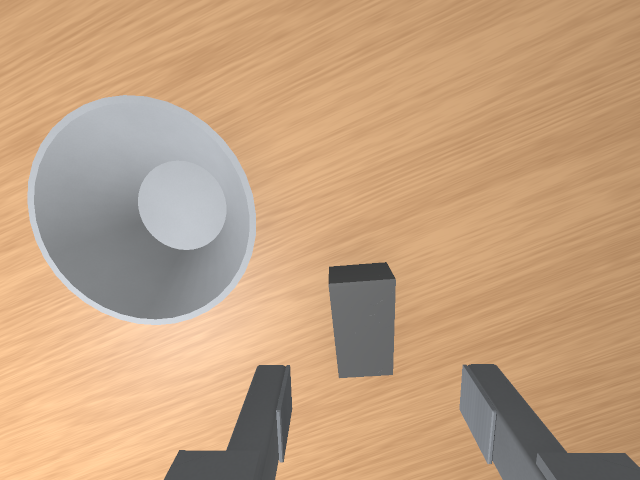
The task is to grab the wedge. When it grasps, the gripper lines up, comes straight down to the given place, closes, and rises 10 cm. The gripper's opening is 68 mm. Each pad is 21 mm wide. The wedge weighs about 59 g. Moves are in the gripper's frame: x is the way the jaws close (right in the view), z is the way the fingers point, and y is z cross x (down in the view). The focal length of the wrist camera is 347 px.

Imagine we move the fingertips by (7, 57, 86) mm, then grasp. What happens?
The fingers miss it, and close on air.

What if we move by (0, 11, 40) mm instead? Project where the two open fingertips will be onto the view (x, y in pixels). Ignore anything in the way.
(301, 356) and (431, 355)

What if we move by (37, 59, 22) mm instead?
(374, 464) and (512, 465)
